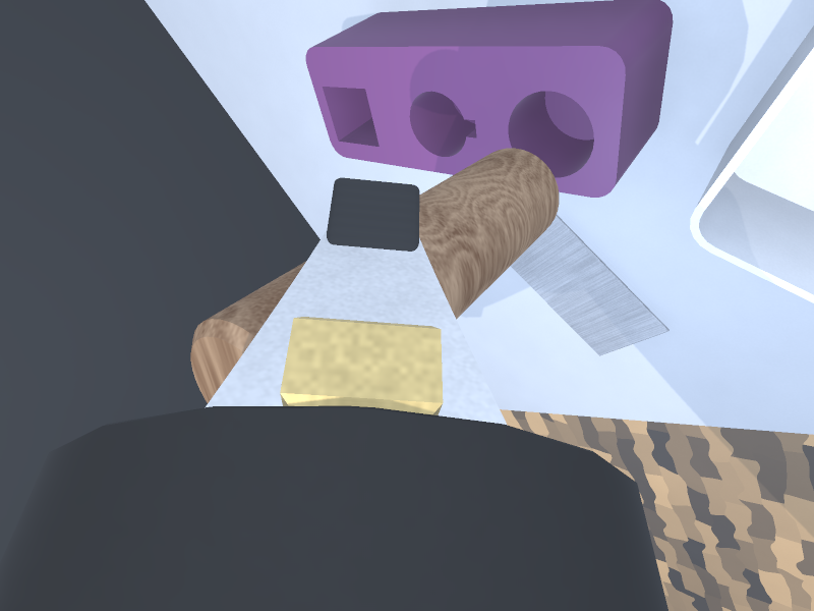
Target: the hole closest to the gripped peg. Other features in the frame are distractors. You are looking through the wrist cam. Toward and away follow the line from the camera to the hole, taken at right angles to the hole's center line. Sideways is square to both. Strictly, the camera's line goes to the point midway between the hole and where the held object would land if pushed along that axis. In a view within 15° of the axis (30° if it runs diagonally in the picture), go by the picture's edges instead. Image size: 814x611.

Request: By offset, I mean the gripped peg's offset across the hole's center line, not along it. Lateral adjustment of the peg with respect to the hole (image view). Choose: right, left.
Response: Left

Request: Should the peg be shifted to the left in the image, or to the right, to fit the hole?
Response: It should be shifted to the left.

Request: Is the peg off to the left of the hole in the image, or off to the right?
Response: It's off to the right.

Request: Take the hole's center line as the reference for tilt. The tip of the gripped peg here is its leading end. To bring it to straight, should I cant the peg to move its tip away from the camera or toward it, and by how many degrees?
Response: Tip toward the camera, 12°

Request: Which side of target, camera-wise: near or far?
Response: Far.

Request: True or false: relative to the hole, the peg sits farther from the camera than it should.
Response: True
